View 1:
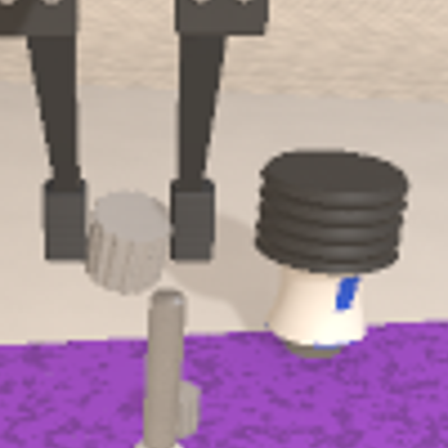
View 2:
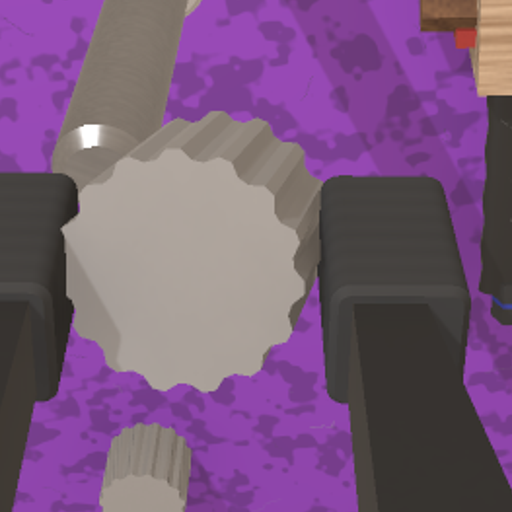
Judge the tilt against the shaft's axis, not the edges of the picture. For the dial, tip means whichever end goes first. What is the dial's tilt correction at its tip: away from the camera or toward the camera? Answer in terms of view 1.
The tip needs 19° toward the camera.
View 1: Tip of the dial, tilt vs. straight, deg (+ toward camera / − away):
-19°
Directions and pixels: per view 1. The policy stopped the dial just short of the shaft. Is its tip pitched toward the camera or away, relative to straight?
Its tip is pitched away from the camera.
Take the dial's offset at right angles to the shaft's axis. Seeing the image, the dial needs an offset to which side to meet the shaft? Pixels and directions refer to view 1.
The right
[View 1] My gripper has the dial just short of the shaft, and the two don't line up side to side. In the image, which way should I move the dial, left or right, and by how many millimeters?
Right, 10.3 mm
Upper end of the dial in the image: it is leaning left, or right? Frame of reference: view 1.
right
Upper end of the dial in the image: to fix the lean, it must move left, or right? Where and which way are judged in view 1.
left
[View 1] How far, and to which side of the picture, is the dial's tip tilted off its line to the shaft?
8° to the left
